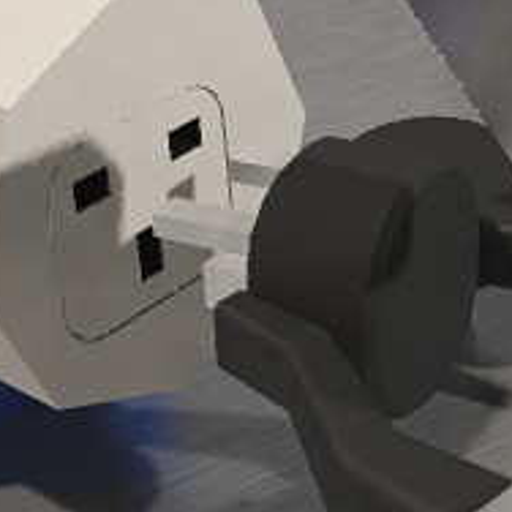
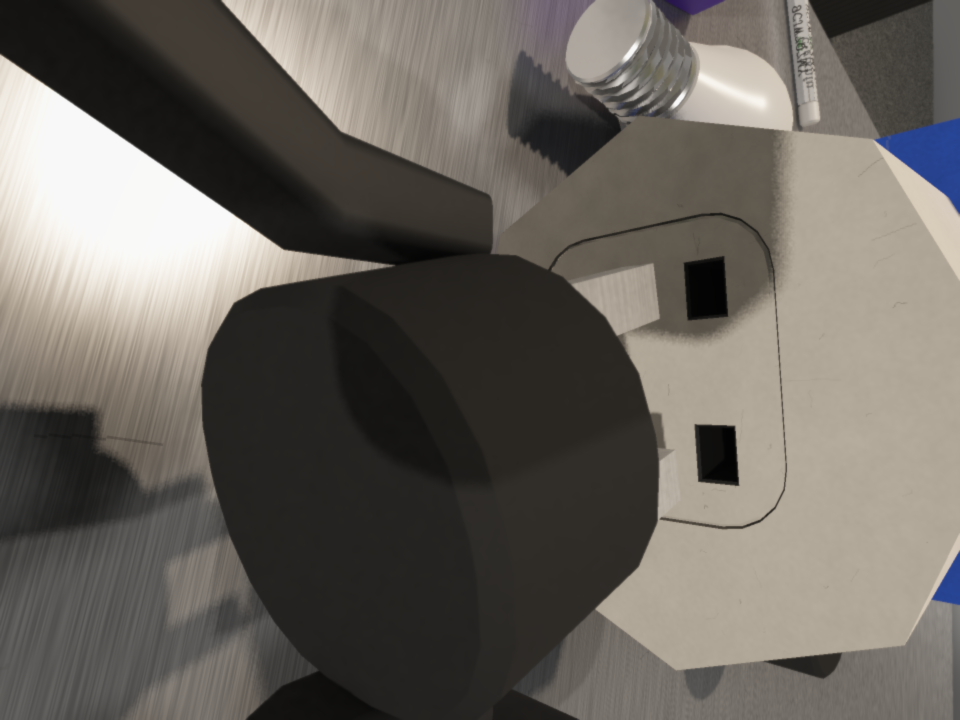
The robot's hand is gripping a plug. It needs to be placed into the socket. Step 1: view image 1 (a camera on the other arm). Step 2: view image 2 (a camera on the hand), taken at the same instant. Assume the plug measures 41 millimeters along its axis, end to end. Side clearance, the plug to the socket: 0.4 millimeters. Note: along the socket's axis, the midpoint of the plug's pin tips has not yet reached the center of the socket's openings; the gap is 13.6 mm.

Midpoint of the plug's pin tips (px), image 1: (204, 240)
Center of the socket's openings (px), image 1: (145, 213)
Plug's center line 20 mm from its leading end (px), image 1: (310, 263)
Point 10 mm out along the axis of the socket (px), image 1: (188, 229)
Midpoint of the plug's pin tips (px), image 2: (586, 382)
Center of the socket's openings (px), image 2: (646, 373)
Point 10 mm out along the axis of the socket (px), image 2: (607, 379)
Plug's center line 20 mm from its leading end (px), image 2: (482, 430)
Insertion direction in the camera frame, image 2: [0.71, -0.05, 0.71]
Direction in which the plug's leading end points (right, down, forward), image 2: [0.67, -0.23, 0.70]
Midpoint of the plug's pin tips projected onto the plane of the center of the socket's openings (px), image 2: (641, 374)
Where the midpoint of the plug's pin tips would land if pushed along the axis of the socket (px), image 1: (146, 218)
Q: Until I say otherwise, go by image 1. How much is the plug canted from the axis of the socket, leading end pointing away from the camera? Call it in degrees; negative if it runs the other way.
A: -8
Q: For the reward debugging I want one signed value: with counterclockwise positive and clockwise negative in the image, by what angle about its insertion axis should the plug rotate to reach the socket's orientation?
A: 2°
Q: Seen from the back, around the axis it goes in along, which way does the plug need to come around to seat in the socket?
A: Counterclockwise
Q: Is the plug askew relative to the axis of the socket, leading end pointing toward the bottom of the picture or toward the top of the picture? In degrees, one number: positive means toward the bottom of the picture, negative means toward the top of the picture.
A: 7
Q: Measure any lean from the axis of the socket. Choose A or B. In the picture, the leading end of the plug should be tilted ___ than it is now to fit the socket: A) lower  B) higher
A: B
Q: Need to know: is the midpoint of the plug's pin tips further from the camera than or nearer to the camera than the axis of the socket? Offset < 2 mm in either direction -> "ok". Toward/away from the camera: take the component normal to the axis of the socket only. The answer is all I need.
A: ok
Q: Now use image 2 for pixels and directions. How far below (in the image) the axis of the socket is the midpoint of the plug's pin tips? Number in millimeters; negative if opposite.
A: 0
